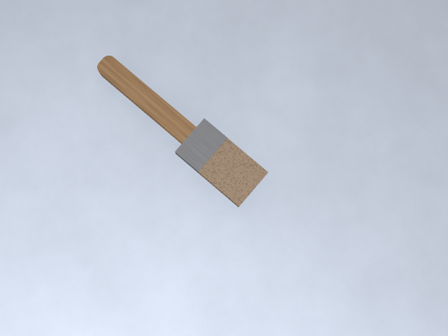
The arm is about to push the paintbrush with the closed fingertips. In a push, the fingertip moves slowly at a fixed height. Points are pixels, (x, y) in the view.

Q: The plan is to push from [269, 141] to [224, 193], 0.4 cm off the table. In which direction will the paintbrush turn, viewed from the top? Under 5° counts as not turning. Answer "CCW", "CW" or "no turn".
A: CW
